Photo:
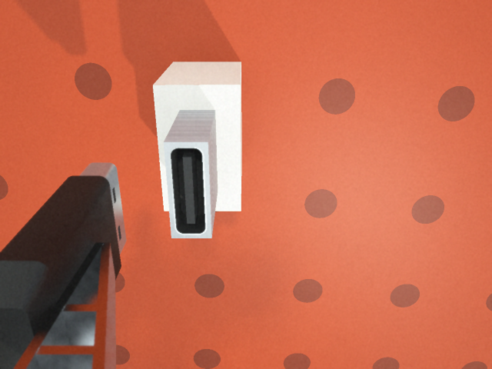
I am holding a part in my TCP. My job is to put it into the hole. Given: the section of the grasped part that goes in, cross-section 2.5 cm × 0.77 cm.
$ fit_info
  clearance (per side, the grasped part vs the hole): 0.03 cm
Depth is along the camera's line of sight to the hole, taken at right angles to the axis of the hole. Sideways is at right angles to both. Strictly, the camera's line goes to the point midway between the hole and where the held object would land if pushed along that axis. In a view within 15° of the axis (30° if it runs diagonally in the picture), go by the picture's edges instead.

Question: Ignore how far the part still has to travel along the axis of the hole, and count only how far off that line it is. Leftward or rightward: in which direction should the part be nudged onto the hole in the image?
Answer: Rightward
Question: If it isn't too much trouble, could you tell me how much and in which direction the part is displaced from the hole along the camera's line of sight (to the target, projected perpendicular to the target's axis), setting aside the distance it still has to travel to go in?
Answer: 12 mm away from the camera
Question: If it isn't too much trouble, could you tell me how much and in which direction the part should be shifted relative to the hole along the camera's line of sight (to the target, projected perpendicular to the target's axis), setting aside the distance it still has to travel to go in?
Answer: 12 mm toward the camera
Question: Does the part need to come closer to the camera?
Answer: Yes.
